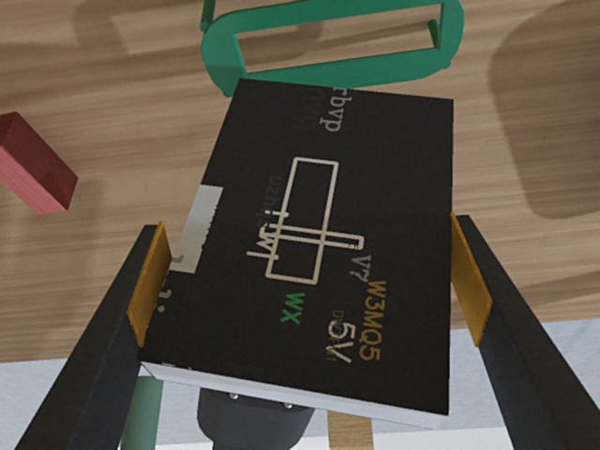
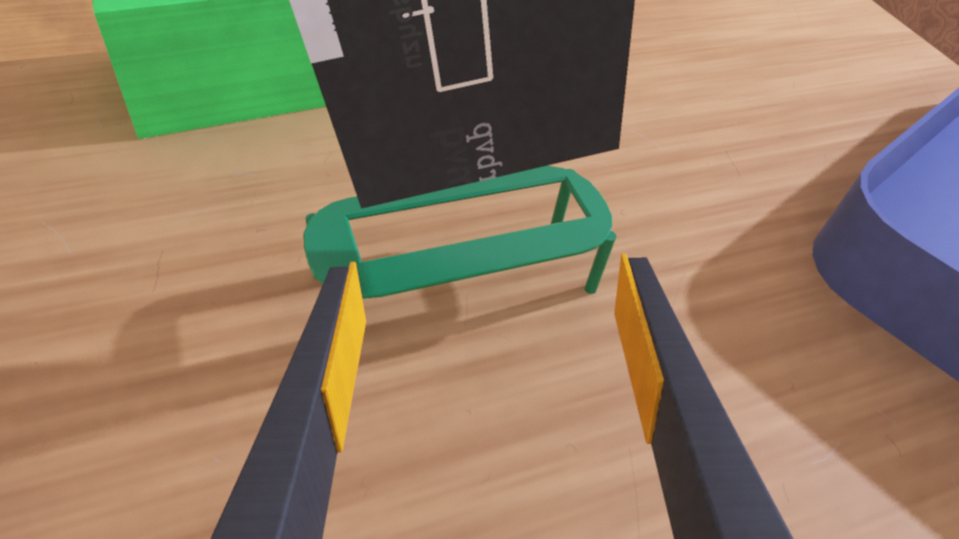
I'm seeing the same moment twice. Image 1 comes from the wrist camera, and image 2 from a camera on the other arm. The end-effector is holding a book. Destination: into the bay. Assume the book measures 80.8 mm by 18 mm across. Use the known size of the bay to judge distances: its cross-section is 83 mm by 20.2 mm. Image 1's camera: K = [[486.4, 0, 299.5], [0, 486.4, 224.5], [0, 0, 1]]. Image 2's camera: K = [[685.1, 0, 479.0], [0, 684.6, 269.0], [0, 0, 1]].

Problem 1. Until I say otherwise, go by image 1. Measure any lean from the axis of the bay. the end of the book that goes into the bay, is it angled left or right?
right
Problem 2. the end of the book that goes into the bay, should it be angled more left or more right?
left
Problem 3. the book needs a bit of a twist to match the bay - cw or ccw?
ccw
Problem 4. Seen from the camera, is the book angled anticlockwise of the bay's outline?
No
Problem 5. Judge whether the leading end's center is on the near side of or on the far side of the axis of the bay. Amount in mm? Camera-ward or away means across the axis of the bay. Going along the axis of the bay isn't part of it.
Far side, 6.4 mm
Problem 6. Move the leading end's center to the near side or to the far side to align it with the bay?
Near side
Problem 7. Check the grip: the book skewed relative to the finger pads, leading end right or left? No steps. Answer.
Right
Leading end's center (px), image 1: x=342, y=105
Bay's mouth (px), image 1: x=338, y=42
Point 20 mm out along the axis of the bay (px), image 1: x=341, y=73
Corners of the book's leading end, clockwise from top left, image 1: x=239, y=77, x=453, y=98, x=443, y=133, x=245, y=111
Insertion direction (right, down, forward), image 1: [-0.02, -0.82, 0.57]
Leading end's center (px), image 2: x=485, y=159
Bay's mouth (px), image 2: x=471, y=215
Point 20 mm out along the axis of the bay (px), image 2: x=476, y=173
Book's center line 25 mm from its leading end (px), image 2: x=478, y=95
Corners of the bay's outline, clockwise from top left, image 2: x=347, y=216, x=565, y=178, x=588, y=215, x=362, y=259
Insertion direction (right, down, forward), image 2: [-0.10, 0.64, 0.76]
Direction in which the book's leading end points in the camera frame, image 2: [0.09, 0.59, 0.81]
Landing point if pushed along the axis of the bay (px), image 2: x=475, y=229
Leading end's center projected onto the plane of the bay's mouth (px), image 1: x=337, y=55
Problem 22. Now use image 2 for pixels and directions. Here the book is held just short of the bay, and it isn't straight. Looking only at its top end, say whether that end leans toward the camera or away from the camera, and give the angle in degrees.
Toward the camera, 5°
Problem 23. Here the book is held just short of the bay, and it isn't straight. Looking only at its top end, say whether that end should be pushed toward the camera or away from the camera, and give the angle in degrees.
Away from the camera, 5°
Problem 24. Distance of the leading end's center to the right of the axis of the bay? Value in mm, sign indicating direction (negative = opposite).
2.0
